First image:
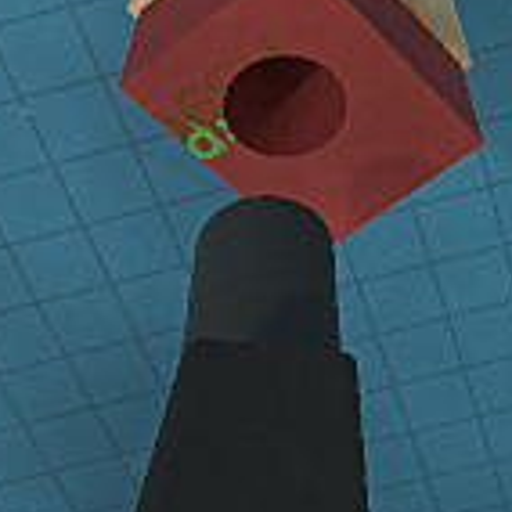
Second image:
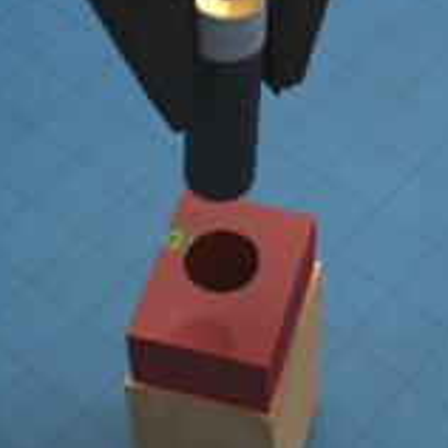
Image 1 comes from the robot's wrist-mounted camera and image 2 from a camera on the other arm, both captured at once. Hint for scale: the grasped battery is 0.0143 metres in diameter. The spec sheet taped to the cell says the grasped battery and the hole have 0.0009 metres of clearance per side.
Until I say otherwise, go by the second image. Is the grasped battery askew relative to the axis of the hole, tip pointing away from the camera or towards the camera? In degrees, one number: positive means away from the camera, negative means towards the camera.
-2

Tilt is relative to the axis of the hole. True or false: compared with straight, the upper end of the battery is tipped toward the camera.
False

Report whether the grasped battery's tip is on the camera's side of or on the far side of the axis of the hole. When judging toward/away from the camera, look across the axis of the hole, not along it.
Far side

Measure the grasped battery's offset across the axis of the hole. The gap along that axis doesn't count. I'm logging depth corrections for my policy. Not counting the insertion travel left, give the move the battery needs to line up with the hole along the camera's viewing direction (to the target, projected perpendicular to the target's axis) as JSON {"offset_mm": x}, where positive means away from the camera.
{"offset_mm": -2.5}

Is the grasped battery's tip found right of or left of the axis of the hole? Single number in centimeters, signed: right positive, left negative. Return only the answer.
0.04

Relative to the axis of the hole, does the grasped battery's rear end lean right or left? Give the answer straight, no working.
Right

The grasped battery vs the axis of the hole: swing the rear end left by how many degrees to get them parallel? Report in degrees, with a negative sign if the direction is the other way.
4
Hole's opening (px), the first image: (285, 107)
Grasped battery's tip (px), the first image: (265, 250)
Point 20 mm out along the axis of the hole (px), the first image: (284, 222)
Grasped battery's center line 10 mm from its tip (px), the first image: (262, 328)
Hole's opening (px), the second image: (221, 260)
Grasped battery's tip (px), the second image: (219, 175)
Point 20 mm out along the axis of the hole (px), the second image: (218, 202)
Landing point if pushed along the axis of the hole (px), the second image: (223, 251)
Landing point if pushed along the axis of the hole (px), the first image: (269, 97)

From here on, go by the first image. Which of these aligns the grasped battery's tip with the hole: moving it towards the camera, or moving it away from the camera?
Away
